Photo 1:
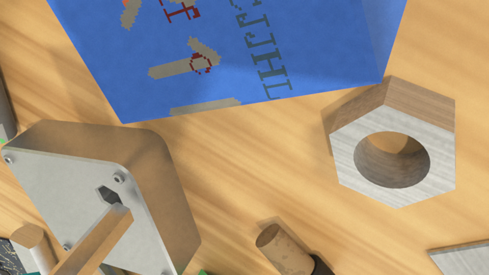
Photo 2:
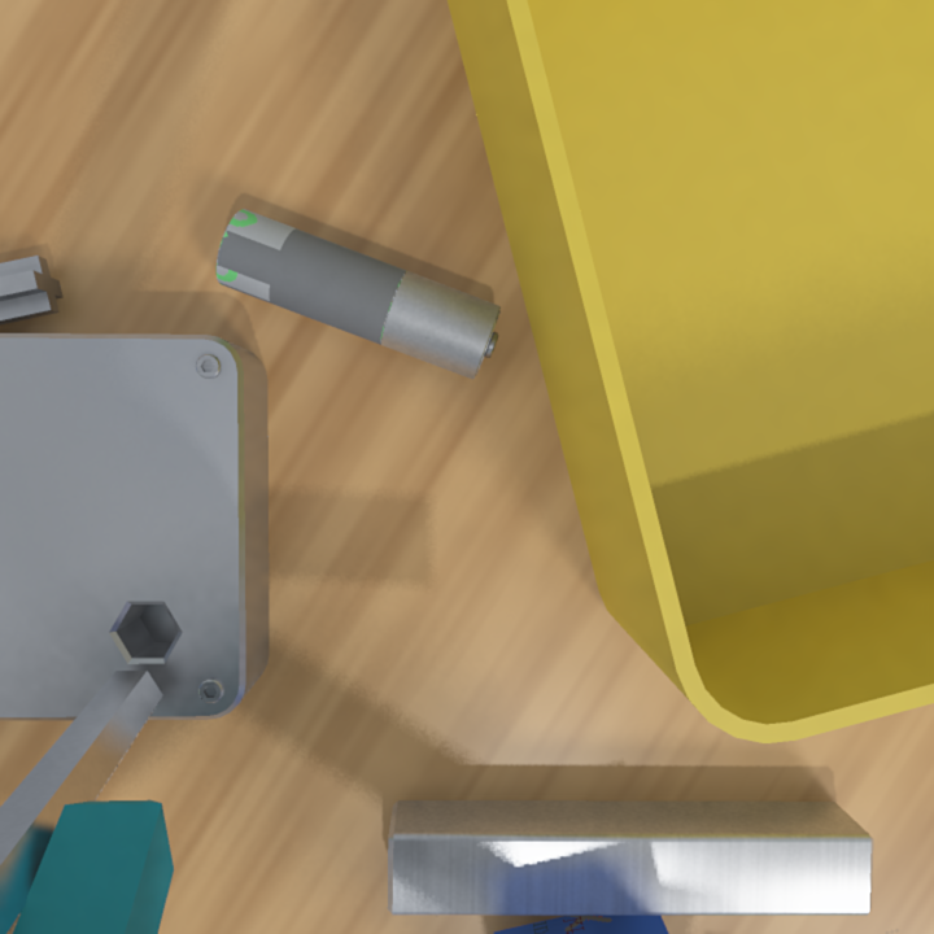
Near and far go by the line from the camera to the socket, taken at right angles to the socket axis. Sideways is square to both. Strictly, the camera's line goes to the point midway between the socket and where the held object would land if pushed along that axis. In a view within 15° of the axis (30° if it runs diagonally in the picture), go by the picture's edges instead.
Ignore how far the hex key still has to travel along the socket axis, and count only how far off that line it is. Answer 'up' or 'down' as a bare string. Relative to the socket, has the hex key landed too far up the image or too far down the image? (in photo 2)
down
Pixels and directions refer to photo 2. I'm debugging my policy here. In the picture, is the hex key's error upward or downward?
Downward
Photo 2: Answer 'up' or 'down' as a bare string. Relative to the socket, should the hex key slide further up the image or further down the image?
up
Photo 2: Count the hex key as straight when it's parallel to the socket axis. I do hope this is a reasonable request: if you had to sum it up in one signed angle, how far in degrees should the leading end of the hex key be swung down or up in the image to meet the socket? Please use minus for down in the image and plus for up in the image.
-6°
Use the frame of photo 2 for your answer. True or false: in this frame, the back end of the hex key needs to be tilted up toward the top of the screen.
True
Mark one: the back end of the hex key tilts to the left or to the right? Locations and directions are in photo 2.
right
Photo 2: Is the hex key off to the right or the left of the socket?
It's off to the left.
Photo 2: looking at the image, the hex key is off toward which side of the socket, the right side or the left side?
the left side
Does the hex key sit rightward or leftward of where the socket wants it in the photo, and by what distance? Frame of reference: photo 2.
Leftward, 1 mm
